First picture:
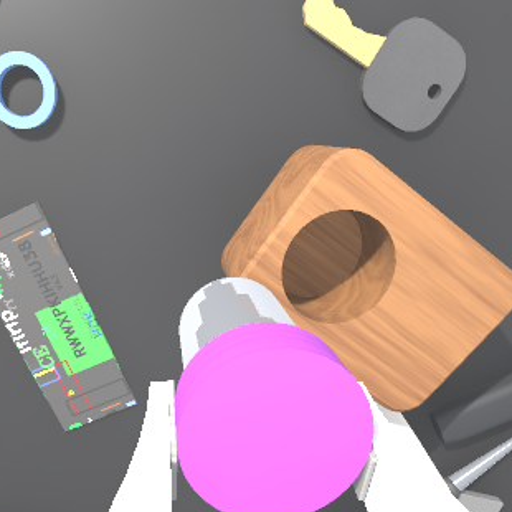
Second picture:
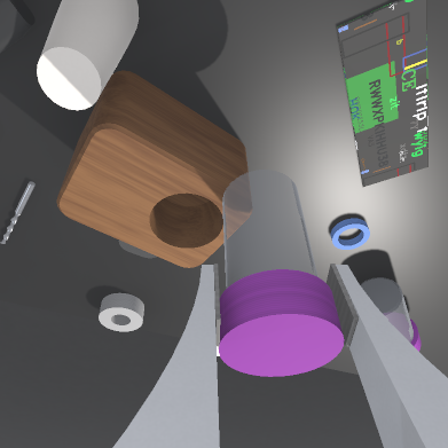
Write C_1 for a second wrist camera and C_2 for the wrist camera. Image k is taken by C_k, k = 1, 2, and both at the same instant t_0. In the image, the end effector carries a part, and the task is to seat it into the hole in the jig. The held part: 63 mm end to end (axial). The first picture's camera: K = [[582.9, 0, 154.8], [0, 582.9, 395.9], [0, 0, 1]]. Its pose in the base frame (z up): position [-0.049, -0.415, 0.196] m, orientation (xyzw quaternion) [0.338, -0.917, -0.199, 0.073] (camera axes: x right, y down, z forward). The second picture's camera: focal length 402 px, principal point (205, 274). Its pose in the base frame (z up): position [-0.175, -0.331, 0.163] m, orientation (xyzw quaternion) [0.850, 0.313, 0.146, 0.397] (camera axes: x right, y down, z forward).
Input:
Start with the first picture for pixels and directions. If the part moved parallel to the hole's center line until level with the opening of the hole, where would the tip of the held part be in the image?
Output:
(229, 323)
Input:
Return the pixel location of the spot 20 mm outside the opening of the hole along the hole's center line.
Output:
(362, 287)
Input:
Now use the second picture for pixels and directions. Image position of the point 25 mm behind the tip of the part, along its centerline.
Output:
(266, 247)
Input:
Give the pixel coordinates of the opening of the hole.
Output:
(186, 222)
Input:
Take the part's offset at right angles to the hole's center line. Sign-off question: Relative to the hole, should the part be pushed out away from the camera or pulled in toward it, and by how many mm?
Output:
Out away from the camera, 13.5 mm
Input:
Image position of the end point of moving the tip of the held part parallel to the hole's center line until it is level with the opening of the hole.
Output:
(259, 193)
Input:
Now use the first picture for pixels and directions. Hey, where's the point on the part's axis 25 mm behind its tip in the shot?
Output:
(243, 361)
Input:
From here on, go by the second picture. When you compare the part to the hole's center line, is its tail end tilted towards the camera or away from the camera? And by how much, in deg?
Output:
0°
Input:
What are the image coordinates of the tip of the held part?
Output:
(259, 199)
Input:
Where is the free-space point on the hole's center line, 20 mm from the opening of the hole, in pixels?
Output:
(184, 258)
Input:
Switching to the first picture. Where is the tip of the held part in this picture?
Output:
(231, 328)
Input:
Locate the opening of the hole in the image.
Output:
(338, 268)
